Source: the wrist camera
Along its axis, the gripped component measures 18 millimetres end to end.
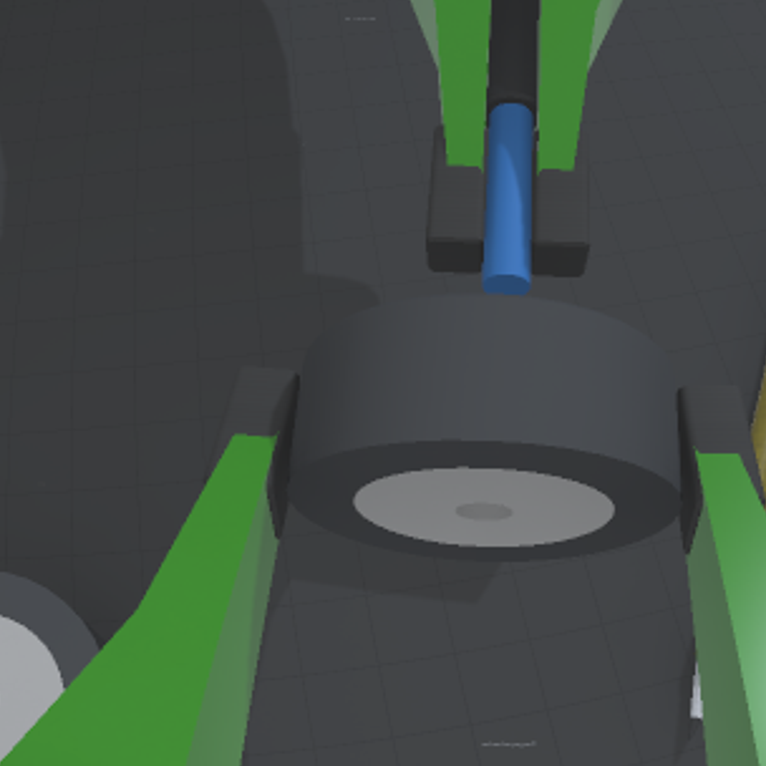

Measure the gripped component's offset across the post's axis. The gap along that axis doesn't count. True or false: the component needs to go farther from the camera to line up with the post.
True

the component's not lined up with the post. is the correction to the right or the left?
to the right
